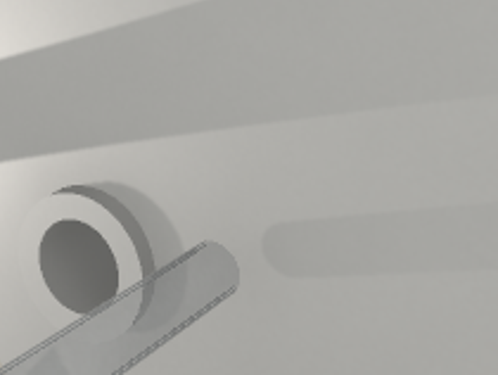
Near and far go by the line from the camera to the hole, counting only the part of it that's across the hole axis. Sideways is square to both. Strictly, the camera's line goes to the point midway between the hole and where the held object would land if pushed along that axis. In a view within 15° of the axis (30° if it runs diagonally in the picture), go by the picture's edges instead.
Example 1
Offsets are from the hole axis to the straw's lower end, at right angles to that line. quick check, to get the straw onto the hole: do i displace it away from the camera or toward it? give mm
away from the camera, 17 mm

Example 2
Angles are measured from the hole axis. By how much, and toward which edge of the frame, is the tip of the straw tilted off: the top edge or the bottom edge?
4° toward the bottom edge

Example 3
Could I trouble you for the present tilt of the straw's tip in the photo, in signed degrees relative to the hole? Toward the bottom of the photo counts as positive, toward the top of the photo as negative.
+4°

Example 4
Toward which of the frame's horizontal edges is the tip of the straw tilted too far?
Toward the bottom edge

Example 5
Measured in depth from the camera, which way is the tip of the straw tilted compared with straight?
Toward the camera

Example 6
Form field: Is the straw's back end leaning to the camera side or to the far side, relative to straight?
The back end leans 5° to the far side.
